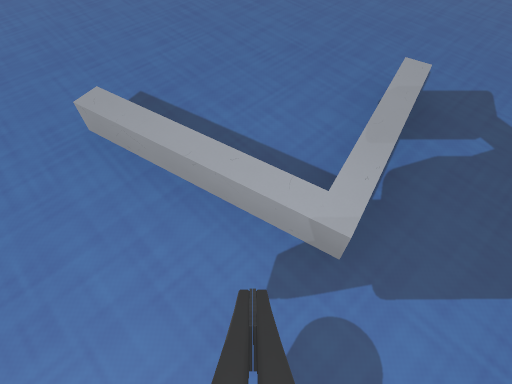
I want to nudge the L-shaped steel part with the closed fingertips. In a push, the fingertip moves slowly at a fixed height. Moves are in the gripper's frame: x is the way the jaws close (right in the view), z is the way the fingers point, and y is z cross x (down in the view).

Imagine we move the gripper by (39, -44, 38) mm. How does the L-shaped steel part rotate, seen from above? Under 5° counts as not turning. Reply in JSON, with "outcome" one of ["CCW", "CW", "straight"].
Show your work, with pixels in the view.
The push goes from (252, 306) to (334, 178).
In the view, it goes mostly up.
The center of mass is at (285, 147). Projected to the push's height, it's at (286, 140).
The push's line passes right of the center of mass.
Pushing up, right of the center of mass, turns it counterclockwise.
Answer: {"outcome": "CCW"}
